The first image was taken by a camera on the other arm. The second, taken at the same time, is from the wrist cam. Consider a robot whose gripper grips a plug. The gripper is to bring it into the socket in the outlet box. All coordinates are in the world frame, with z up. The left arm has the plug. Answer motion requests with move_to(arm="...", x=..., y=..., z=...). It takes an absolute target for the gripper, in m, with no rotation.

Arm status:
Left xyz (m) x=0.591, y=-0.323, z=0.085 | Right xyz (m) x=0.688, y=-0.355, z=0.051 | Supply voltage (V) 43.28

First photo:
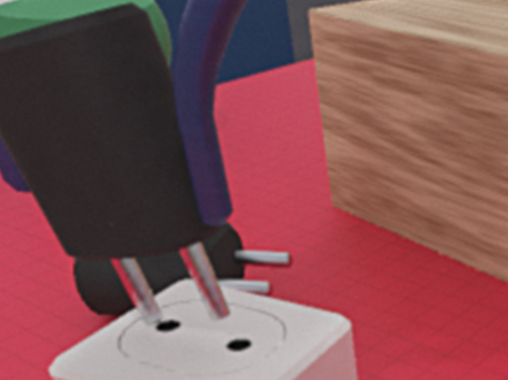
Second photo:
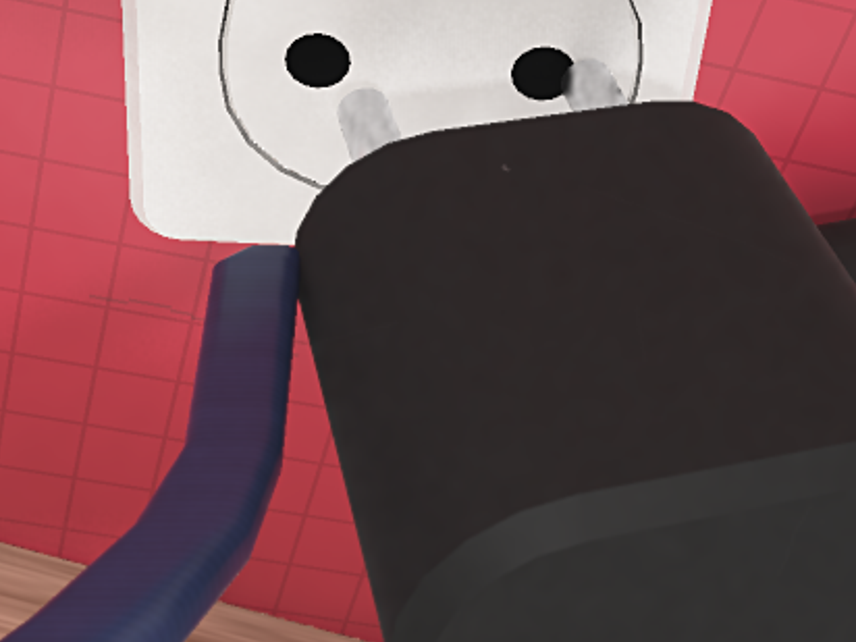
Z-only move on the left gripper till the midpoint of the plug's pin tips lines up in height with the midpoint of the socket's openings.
move_to(arm="left", x=0.591, y=-0.323, z=0.082)
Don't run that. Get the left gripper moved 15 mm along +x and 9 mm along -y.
move_to(arm="left", x=0.606, y=-0.332, z=0.085)
